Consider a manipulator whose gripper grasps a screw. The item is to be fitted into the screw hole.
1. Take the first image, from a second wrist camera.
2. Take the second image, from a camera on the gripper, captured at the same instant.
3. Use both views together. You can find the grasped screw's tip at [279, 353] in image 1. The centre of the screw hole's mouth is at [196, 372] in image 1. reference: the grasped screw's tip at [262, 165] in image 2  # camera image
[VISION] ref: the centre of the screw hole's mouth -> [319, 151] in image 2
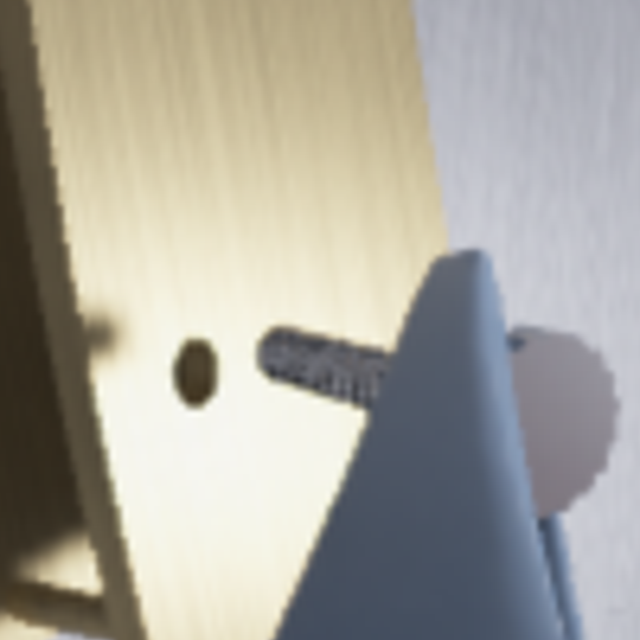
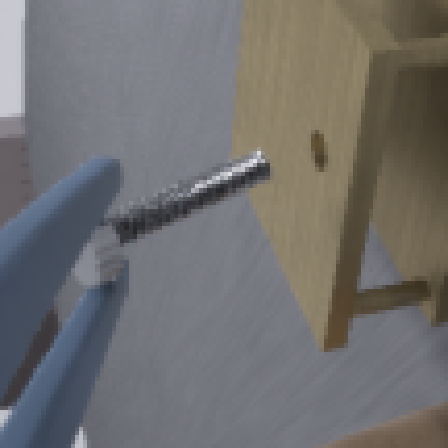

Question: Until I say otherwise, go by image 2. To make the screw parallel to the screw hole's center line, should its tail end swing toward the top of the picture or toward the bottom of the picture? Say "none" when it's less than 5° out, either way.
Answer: up
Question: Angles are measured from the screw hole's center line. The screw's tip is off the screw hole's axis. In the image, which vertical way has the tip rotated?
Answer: Up
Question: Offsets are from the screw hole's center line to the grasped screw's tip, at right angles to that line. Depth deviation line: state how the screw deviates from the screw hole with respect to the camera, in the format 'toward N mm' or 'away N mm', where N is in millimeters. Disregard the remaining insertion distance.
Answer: away 2.0 mm
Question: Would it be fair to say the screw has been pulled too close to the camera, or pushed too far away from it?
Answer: pushed
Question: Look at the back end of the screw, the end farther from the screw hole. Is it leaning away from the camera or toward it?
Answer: Toward it
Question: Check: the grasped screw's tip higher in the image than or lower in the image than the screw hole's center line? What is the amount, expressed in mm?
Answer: lower, 1.0 mm
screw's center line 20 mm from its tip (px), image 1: [403, 387]
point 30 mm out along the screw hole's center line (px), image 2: [155, 175]
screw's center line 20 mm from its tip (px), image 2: [170, 205]
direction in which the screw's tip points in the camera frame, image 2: [0.70, -0.27, 0.65]
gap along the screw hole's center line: 10.2 mm
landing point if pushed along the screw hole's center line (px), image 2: [316, 157]
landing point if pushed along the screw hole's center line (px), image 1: [198, 350]
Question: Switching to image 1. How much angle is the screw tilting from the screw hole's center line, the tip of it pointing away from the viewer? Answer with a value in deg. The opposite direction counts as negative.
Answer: +19.5
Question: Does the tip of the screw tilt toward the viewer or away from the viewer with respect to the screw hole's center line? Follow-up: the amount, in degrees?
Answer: away, 19.5°
